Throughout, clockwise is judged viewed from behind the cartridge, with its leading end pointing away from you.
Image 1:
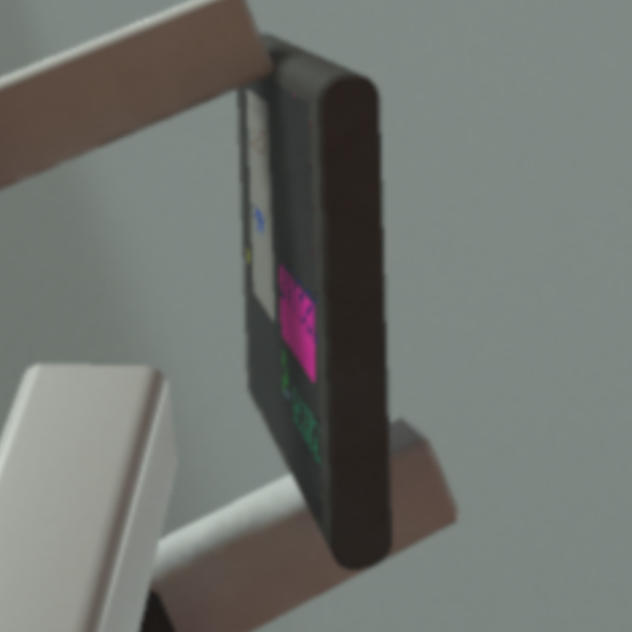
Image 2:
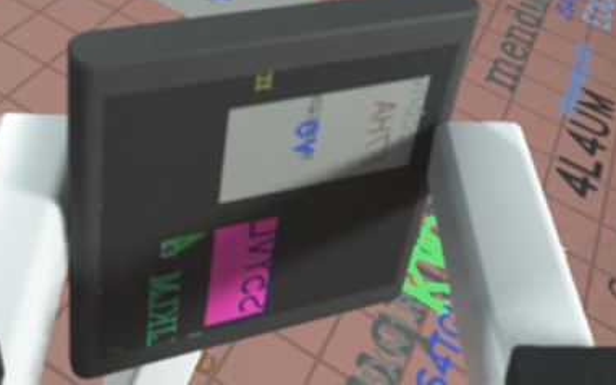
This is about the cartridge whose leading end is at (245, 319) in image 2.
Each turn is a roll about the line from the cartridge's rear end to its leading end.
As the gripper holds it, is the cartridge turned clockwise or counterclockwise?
Counterclockwise
